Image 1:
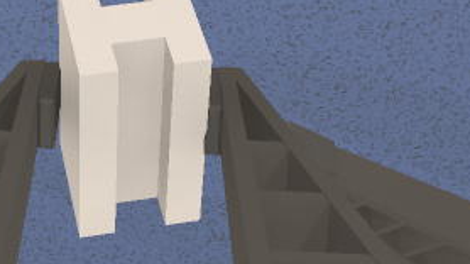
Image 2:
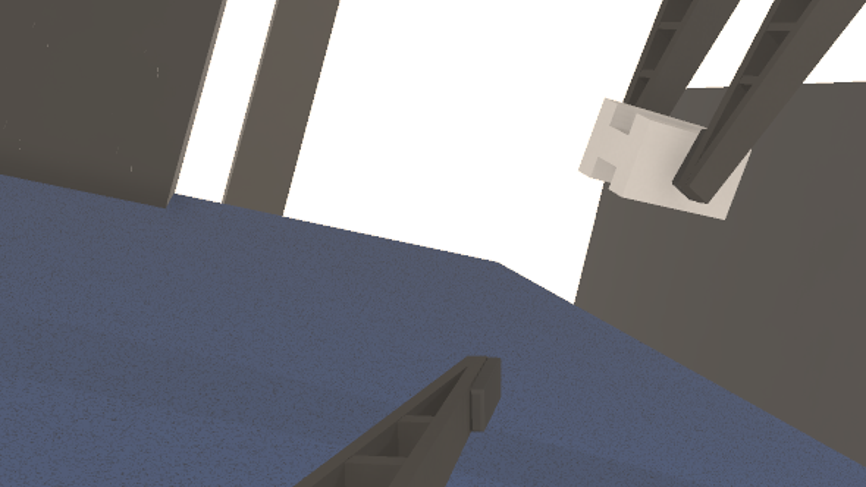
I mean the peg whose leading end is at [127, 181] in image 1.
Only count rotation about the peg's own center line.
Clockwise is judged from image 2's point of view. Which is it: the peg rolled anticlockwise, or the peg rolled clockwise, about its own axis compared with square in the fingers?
Clockwise
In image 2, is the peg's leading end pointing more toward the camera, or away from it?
Toward
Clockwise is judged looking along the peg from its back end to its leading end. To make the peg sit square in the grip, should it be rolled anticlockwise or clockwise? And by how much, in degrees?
Clockwise, 13.0 degrees
